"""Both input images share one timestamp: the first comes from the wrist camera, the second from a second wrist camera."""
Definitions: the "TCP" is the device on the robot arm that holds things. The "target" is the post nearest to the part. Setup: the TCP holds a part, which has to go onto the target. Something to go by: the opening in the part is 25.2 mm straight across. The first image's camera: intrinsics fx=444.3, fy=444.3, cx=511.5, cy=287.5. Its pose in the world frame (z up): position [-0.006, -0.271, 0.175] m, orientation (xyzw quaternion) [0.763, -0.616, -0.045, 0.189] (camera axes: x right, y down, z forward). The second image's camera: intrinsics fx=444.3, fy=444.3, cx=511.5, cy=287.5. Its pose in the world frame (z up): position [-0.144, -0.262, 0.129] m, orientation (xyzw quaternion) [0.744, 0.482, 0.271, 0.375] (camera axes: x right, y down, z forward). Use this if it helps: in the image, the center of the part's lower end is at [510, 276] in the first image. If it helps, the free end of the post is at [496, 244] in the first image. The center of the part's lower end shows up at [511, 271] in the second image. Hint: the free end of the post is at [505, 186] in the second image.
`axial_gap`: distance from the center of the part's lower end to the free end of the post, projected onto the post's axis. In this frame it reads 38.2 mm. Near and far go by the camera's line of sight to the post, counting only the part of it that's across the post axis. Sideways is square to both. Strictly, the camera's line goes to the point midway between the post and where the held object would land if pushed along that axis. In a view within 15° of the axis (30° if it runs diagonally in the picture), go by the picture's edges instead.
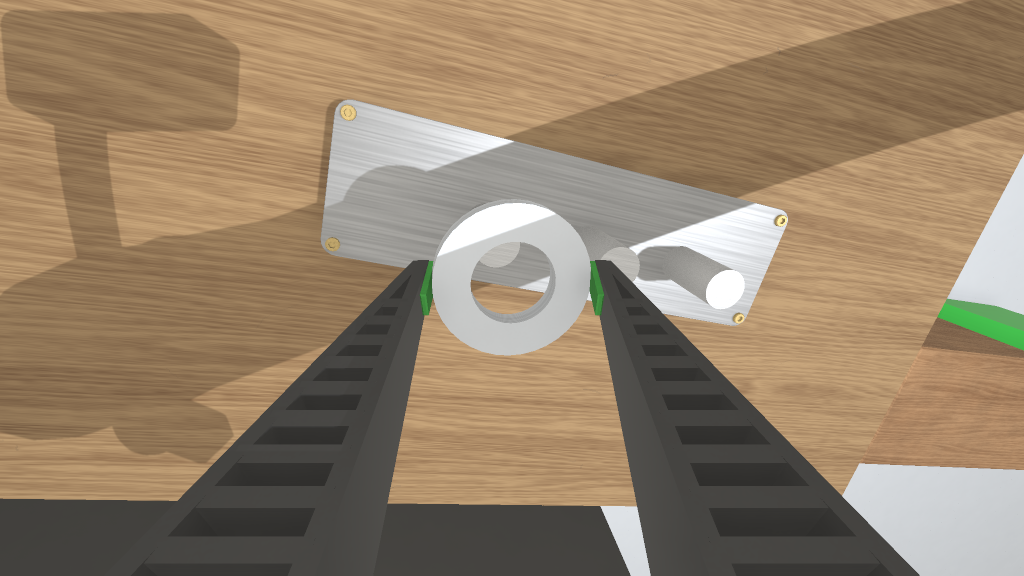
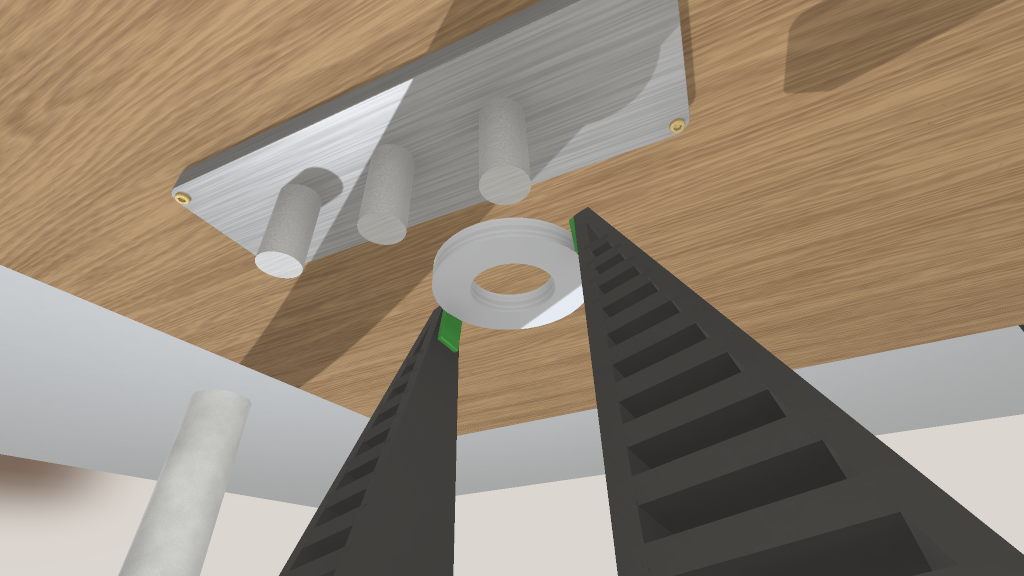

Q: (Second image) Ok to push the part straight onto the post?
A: Yes. It's lined up and straight, so guide it straight on.
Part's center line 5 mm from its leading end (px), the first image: [512, 281]
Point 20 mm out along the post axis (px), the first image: [504, 259]
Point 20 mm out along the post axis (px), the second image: [507, 228]
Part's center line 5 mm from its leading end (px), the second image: [512, 284]
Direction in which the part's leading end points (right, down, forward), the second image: [-0.04, -0.82, 0.57]
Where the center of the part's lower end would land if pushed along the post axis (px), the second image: [507, 184]
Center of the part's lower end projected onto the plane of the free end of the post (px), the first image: [494, 244]
